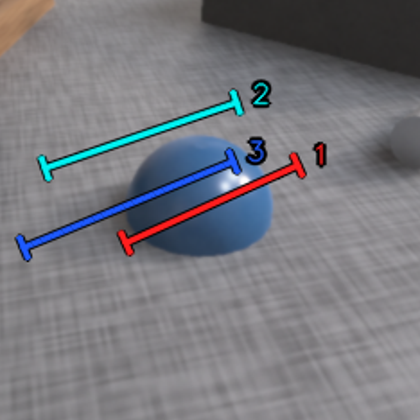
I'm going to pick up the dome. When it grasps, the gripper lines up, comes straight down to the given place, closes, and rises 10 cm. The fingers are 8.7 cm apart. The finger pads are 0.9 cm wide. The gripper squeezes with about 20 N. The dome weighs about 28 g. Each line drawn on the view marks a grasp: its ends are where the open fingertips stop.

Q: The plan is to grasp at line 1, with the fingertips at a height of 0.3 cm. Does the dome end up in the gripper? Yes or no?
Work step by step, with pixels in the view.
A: Open fingertips: (125, 242) and (297, 165)
Way in: clear.
The fingers overlap it by 2.5 cm from their tips.
Width at the pads: 5.5 cm
Once gripped, the pads press on it about 5° from head-on.
Weight: about 28 g
Center of mass: (199, 186), 0.4 cm horizontally from the middle of where it's gripped
The pads can hold that.
Answer: Yes
